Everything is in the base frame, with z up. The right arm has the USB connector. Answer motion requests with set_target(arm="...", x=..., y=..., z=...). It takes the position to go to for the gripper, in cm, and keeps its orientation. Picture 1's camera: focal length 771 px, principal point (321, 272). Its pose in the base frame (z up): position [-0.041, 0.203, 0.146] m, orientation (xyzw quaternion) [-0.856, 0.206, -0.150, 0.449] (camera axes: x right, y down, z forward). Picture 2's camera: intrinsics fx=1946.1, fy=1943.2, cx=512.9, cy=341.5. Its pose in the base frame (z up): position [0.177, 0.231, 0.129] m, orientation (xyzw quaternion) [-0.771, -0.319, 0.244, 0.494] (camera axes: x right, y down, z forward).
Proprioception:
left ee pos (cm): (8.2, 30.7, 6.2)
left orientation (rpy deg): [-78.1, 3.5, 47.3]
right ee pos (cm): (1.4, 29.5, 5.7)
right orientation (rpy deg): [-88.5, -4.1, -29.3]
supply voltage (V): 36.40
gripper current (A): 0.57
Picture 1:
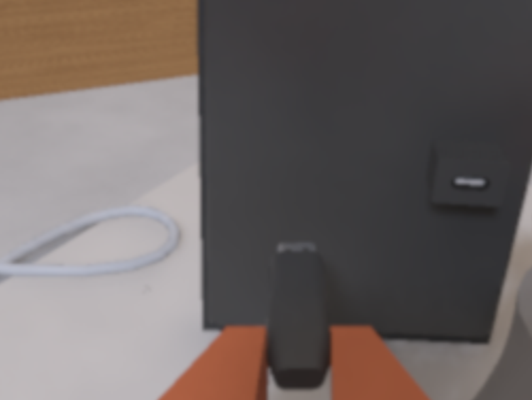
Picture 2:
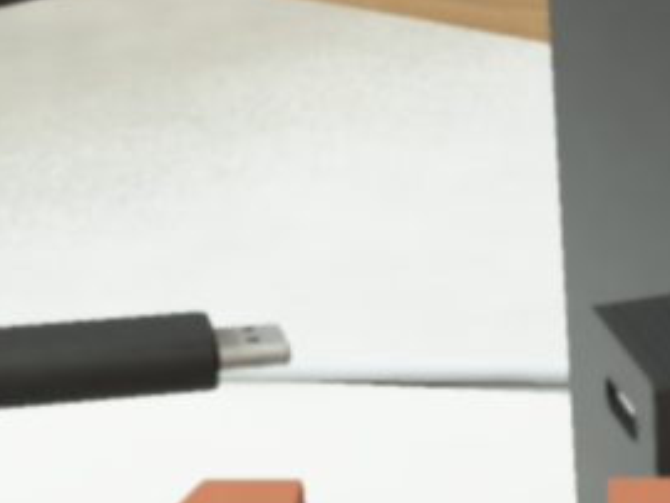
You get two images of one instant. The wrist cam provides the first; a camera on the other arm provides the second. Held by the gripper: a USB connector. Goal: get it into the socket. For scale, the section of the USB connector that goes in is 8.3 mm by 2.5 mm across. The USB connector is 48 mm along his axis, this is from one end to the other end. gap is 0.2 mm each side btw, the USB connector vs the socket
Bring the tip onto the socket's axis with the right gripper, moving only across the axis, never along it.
set_target(arm="right", x=5.0, y=27.5, z=6.4)
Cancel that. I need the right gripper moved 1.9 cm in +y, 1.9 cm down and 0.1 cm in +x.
set_target(arm="right", x=1.5, y=31.4, z=3.8)
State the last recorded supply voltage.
36.40 V
